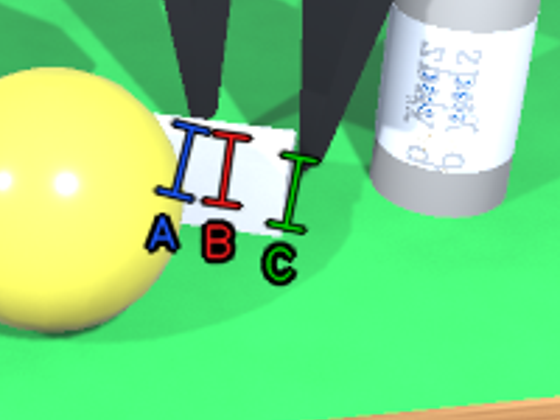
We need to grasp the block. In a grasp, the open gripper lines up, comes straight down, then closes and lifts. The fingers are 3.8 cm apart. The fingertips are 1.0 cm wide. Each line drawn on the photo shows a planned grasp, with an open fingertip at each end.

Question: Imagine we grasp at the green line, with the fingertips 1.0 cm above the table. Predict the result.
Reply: It's held firmly, and lifts cleanly.
